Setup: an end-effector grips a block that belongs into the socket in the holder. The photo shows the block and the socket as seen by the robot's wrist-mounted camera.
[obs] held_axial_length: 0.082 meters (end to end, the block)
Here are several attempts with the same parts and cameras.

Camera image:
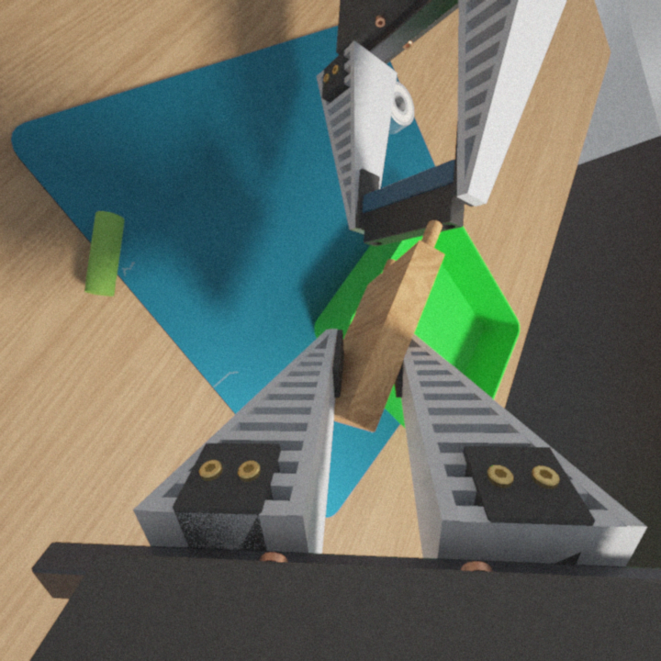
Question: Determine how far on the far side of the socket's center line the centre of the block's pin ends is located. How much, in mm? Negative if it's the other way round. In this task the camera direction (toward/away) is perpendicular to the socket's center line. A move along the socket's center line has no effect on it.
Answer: -2
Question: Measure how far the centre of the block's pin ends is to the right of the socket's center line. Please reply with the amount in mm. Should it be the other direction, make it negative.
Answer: 2
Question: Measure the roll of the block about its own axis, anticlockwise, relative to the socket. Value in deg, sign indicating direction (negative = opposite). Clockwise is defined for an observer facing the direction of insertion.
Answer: 26.2
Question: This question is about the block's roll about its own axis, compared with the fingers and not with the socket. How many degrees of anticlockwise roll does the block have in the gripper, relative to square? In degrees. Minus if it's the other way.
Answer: -21.5
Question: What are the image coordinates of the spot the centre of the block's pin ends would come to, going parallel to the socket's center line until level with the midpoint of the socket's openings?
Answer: (412, 235)

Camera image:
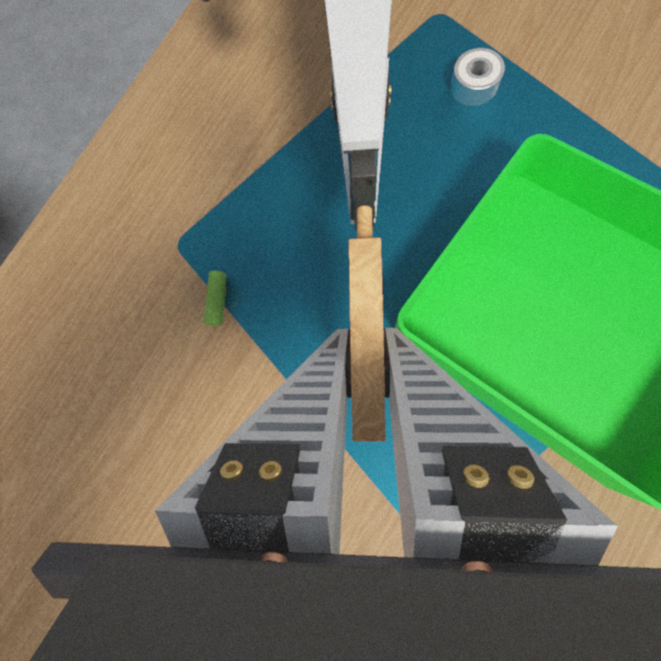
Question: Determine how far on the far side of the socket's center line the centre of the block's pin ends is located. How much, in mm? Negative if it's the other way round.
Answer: 0
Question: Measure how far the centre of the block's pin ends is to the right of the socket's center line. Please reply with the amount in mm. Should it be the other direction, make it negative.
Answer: 0
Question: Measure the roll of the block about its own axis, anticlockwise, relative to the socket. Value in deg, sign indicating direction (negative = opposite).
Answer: 0.0
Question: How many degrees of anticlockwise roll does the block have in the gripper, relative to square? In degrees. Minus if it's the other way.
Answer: 0.0
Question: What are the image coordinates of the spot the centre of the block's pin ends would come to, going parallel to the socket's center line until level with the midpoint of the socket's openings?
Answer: (364, 208)

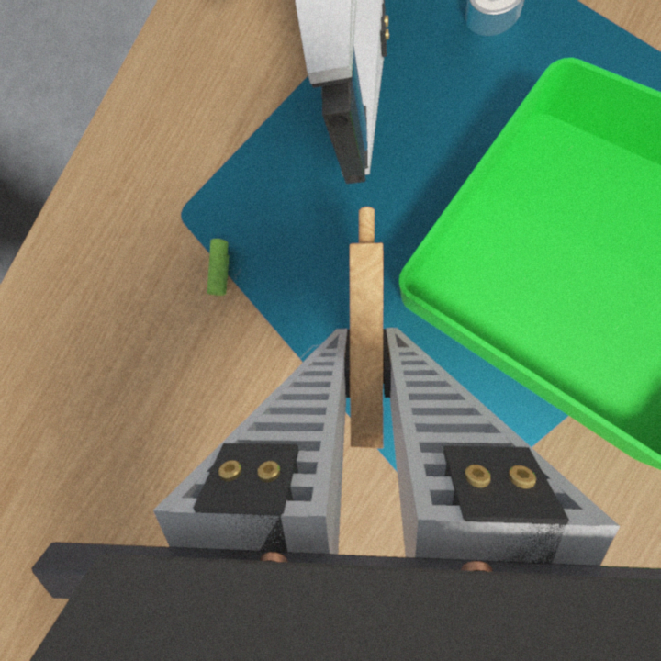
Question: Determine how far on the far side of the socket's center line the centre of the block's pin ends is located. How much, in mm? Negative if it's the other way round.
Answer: 10
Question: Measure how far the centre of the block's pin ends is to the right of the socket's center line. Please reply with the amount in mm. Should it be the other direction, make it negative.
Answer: 7
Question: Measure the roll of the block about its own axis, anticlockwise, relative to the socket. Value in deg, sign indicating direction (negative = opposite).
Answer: -4.7
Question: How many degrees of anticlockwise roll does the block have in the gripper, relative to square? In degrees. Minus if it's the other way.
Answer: 0.9
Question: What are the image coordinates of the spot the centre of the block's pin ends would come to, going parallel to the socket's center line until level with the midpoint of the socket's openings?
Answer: (365, 166)

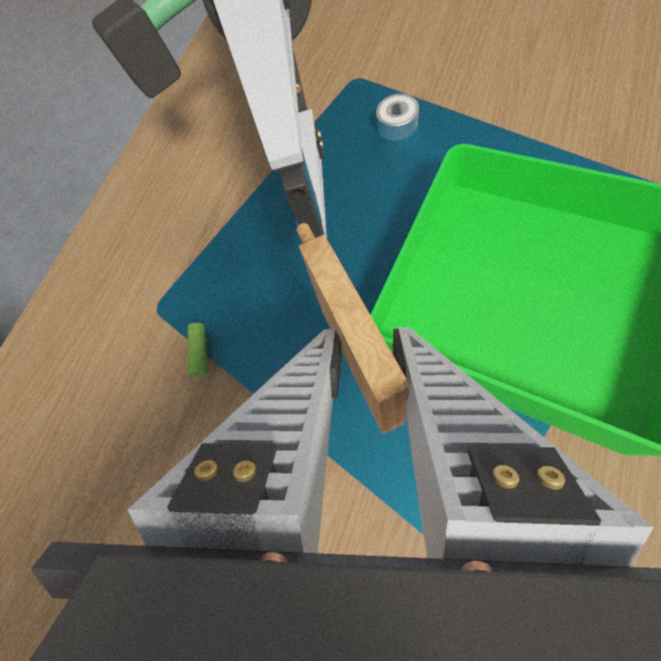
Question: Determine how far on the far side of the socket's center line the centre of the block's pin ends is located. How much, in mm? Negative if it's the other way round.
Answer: 6
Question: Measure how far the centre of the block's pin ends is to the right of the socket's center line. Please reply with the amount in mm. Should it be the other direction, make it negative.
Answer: -1
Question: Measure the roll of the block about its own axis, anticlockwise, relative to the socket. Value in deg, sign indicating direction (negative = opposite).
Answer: -2.5
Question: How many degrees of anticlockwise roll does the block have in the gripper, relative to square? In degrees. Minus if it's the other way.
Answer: 3.6
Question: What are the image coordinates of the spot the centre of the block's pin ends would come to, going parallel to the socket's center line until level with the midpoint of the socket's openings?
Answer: (306, 229)

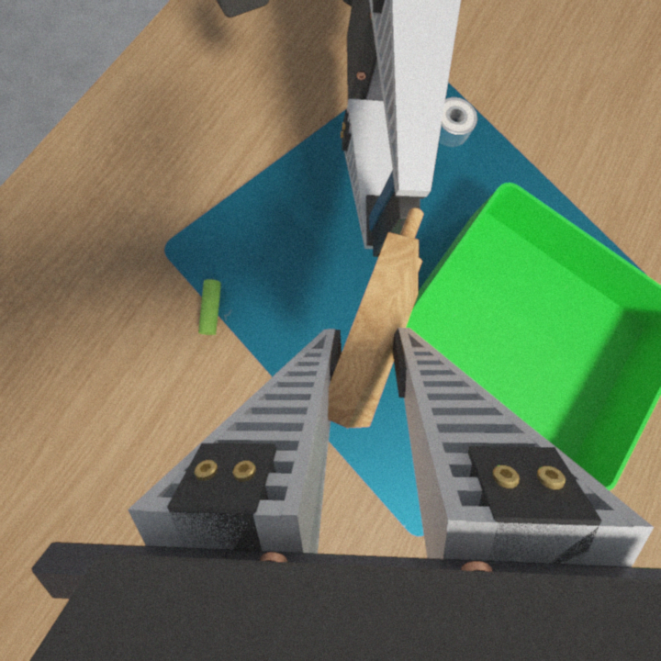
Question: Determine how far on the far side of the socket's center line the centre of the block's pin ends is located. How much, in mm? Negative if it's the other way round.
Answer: -18
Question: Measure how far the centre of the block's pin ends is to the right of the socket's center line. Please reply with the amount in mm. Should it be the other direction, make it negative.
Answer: 10
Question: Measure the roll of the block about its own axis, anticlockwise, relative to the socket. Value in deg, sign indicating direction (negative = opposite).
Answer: 20.9
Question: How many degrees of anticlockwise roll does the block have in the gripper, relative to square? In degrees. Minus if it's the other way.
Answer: 8.1
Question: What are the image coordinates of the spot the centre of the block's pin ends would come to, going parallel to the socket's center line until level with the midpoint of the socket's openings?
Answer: (416, 223)

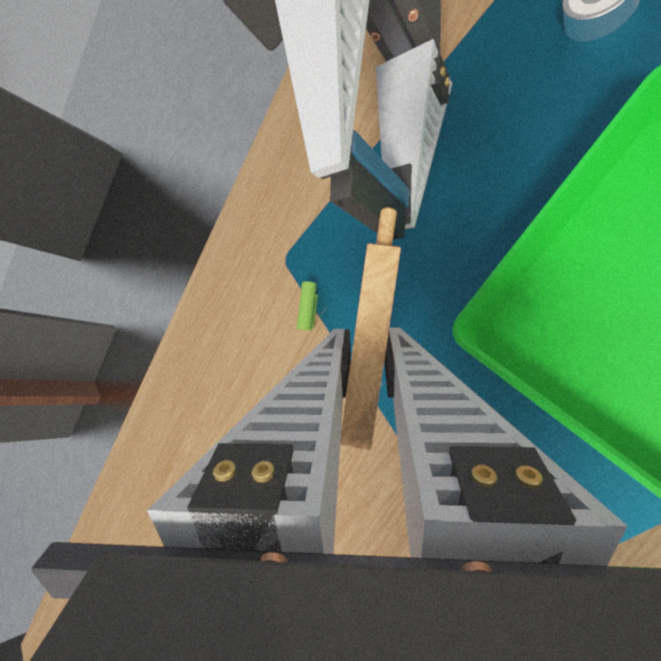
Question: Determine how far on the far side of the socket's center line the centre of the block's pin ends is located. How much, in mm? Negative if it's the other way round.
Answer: -3
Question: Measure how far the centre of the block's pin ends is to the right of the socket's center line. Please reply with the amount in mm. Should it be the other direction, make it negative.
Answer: 6
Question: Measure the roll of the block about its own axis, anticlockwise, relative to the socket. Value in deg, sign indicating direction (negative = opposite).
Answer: -28.6
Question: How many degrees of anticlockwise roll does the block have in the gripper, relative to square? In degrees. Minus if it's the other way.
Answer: 0.5
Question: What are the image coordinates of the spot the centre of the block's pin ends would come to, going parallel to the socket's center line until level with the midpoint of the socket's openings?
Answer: (386, 218)

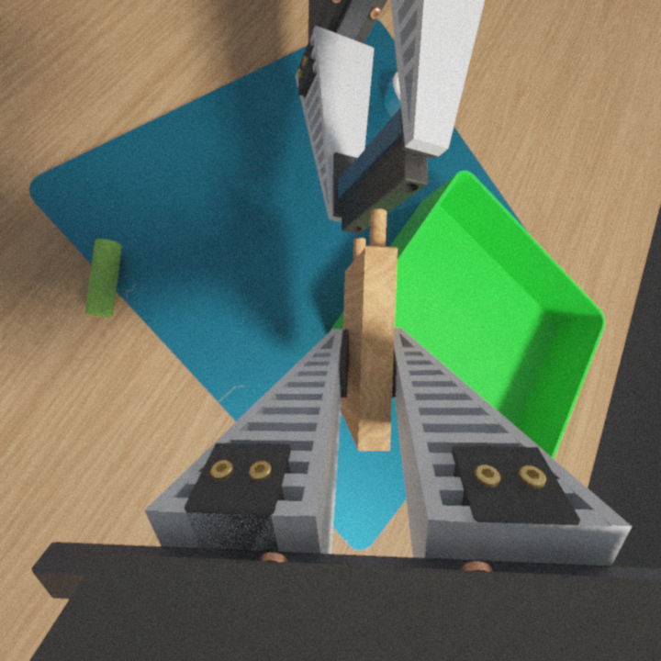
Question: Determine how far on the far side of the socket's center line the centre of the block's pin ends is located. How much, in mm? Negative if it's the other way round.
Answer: 7
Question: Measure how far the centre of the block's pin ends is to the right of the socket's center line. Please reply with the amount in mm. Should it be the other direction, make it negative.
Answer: -4
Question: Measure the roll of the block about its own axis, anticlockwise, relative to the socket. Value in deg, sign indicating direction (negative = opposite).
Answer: 17.7
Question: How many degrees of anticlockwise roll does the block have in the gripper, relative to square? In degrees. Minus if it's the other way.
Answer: -10.4
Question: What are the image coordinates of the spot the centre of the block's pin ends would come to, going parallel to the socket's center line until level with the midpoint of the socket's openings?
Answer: (367, 219)

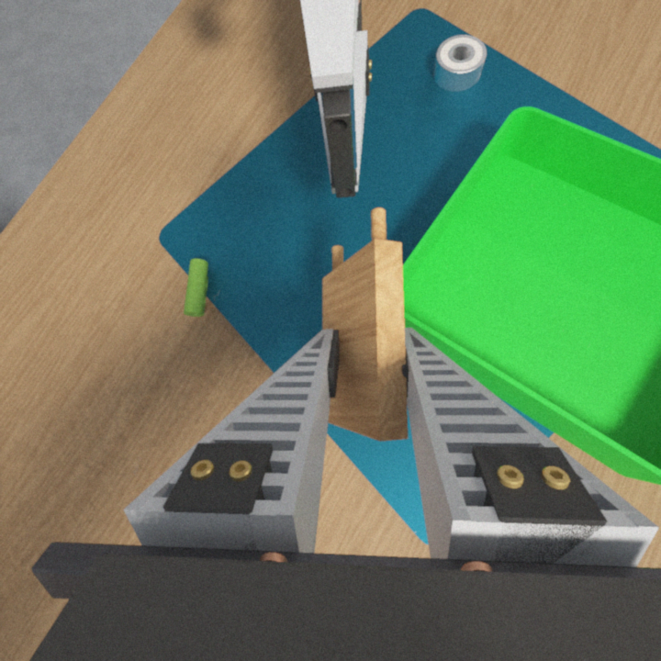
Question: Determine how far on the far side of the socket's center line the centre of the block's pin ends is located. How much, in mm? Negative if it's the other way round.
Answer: 13
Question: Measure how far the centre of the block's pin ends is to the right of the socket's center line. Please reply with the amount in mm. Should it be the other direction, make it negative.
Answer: 4
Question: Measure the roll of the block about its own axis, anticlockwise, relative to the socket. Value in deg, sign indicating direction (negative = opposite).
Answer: -26.6
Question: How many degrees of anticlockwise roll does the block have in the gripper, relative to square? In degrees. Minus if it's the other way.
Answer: -26.6
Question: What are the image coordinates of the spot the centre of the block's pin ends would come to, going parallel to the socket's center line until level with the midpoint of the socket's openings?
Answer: (353, 182)
